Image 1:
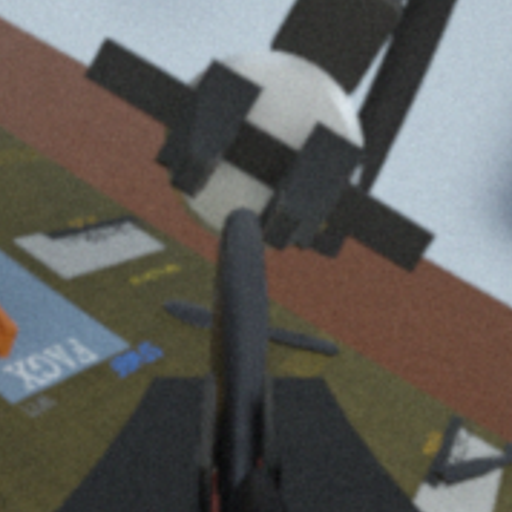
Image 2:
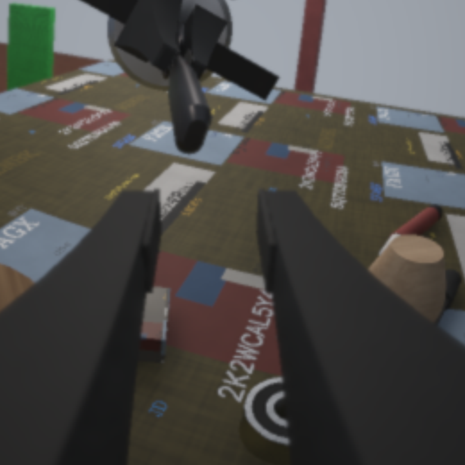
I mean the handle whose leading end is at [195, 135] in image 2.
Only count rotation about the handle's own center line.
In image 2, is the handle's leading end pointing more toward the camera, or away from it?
toward
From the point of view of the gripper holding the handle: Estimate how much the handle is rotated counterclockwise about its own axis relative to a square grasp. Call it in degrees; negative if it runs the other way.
-11
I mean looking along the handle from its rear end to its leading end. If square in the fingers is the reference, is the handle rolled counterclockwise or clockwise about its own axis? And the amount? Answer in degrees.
clockwise, 11°
